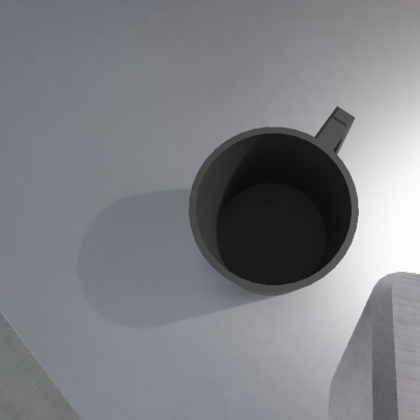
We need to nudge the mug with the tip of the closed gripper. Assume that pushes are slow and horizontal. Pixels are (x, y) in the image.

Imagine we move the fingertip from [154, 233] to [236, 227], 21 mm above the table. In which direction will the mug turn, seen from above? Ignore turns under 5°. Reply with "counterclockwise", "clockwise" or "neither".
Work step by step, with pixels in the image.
In the image, it goes mostly right.
The center of mass is at [277, 218]. Projected to the push's height, it's at [276, 224].
The push's line passes through the center of mass.
Pushing right, through the center of mass, slides it with almost no turn.
Answer: neither
